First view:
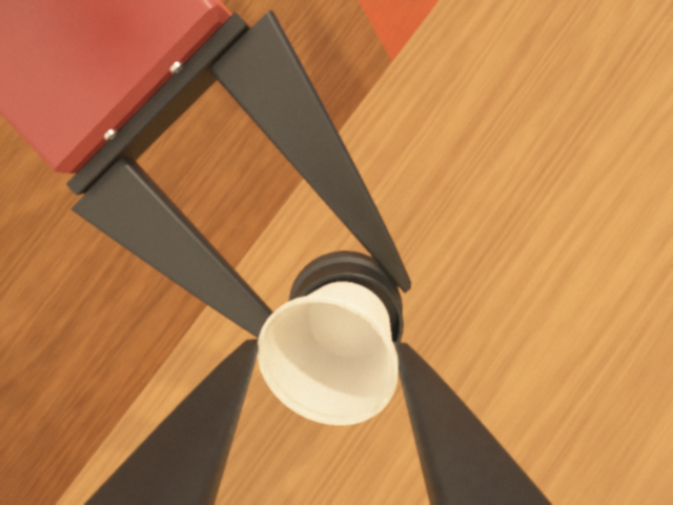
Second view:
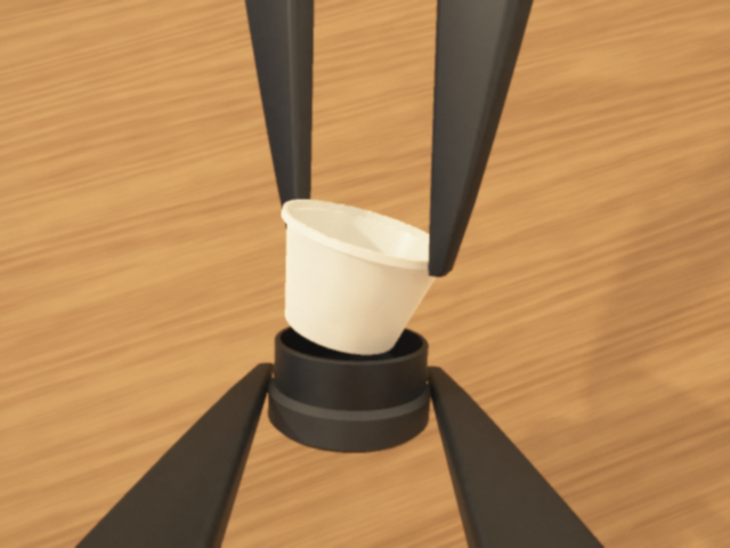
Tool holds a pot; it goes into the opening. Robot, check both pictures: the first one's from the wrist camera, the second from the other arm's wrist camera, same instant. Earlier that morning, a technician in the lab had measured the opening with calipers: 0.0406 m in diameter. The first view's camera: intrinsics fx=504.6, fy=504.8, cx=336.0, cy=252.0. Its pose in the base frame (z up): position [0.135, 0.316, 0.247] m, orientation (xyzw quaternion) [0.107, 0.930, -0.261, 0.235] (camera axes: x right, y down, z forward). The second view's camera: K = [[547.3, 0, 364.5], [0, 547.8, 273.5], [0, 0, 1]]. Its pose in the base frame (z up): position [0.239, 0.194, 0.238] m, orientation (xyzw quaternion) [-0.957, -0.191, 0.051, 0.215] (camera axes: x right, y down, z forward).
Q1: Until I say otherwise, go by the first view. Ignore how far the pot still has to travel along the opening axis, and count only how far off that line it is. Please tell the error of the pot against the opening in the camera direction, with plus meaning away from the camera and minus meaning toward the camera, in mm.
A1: -4.7 mm

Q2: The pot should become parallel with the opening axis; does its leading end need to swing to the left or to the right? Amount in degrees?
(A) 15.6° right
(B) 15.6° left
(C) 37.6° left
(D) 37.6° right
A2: B

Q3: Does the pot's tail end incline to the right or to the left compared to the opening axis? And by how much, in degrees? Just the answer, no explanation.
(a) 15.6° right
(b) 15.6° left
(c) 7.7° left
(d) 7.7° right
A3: b

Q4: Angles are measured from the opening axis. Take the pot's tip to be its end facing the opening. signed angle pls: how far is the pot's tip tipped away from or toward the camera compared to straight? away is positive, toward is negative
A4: -1.9°

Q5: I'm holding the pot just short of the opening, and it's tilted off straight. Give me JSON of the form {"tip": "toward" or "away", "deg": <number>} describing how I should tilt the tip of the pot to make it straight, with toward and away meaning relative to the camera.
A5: {"tip": "away", "deg": 1.9}
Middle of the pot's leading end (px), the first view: (347,321)
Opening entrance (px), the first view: (346,327)
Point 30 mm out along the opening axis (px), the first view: (348,370)
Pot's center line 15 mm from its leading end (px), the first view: (336,342)
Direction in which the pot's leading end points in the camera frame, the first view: [0.26, -0.35, 0.90]
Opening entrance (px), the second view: (351,337)
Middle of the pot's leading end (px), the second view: (340,325)
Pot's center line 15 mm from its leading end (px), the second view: (355,276)
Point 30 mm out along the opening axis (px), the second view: (356,232)
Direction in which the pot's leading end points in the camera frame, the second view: [-0.28, 0.92, 0.29]
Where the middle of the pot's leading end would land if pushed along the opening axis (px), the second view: (340,340)
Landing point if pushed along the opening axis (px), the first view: (346,316)

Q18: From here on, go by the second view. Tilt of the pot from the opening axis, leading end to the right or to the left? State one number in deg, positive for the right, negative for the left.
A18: -13.3

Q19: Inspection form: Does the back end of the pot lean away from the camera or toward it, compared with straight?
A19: The back end leans 8.4° toward the camera.
